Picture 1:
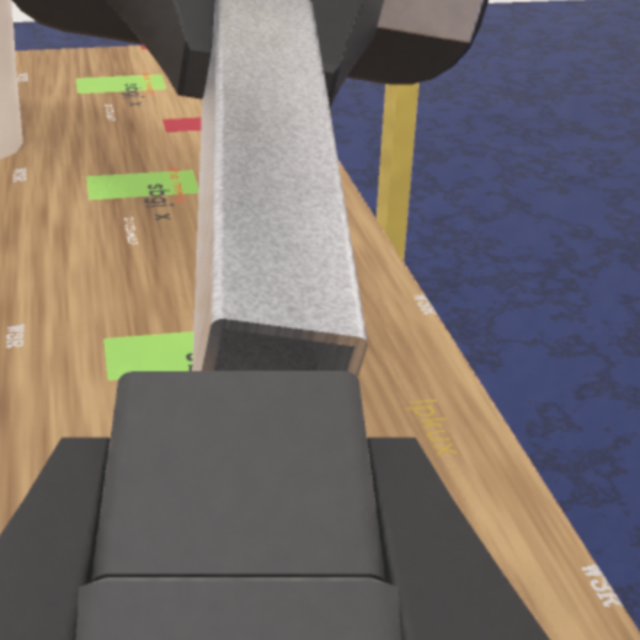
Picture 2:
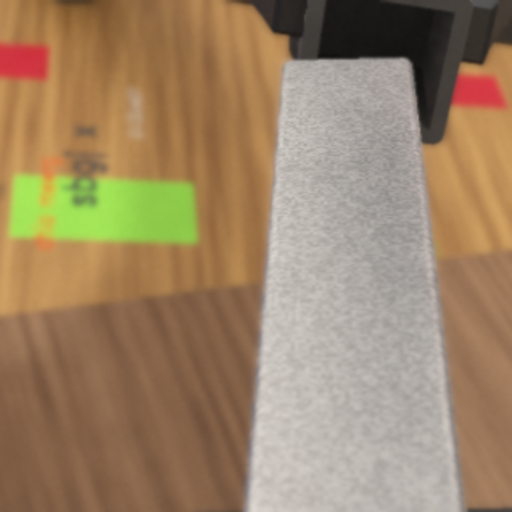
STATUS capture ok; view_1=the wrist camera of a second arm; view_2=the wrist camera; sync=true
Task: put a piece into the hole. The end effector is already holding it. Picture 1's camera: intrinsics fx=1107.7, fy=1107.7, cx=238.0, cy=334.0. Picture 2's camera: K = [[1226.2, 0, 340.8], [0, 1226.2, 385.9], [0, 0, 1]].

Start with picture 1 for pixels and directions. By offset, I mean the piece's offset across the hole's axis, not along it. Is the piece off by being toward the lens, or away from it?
Away from the lens, 2.6 mm.

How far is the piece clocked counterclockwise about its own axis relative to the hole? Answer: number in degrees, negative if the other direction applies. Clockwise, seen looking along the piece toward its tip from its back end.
10

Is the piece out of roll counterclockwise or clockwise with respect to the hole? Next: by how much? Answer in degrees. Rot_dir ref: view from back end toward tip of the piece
Counterclockwise, 10°

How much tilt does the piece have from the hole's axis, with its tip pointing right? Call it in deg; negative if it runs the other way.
1

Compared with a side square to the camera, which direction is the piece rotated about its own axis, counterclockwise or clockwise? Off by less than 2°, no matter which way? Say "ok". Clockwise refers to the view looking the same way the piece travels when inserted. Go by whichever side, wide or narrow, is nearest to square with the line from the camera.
Counterclockwise

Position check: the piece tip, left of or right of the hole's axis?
Right

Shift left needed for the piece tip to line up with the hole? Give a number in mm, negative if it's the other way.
3.6
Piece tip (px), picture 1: (276, 388)
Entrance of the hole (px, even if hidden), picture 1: (238, 459)
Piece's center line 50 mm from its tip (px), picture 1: (262, 141)
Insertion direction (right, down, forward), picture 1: [0.00, 0.61, -0.79]
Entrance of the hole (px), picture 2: (380, 63)
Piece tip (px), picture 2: (347, 120)
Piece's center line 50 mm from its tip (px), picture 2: (352, 374)
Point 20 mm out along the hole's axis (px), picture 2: (383, 134)
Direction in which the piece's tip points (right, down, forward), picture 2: [0.00, -0.61, 0.79]
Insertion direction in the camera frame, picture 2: [0.01, -0.61, 0.79]
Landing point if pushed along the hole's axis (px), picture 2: (348, 77)
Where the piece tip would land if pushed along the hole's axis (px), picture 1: (280, 479)
